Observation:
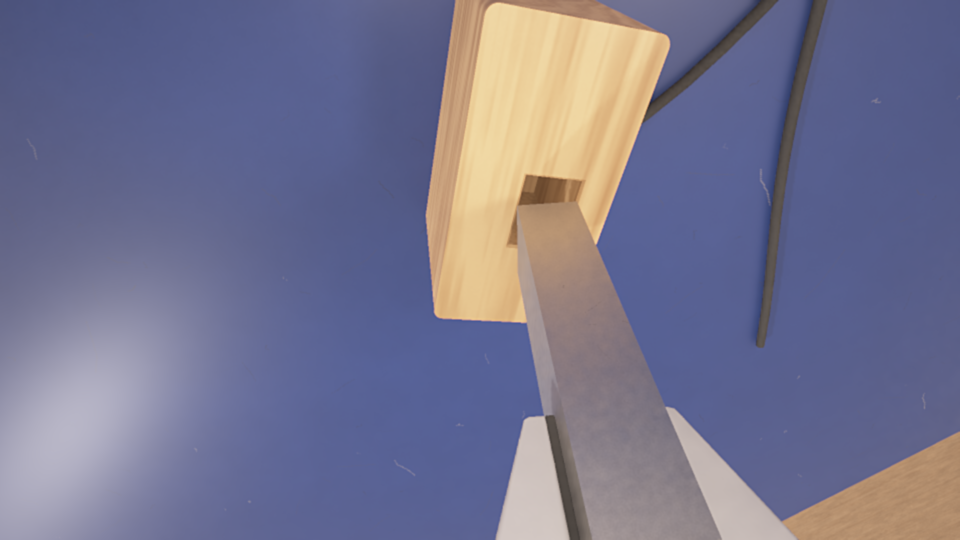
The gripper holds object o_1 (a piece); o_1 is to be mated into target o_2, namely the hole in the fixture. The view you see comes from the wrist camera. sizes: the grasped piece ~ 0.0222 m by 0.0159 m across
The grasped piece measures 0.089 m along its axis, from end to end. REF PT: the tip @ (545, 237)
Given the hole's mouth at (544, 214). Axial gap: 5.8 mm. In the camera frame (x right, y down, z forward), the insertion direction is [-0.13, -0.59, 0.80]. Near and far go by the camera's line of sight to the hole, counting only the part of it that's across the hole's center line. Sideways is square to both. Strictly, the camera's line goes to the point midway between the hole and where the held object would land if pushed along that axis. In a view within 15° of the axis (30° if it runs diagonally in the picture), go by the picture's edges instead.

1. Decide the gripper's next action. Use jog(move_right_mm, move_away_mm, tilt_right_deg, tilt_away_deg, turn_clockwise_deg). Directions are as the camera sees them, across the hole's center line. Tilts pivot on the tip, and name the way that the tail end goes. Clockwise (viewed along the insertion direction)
jog(2.3, -3.1, 4, 2, 13)
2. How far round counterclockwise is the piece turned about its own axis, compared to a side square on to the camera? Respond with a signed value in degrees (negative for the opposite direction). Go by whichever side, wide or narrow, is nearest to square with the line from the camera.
-15
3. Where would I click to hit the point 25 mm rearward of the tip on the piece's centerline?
(561, 293)
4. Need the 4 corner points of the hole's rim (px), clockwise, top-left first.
(526, 175), (582, 182), (560, 250), (508, 245)
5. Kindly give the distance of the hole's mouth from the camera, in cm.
14.4 cm
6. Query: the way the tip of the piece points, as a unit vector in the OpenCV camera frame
[-0.05, -0.59, 0.80]
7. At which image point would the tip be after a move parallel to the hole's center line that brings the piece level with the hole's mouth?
(540, 226)
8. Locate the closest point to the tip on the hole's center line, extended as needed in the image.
(549, 225)
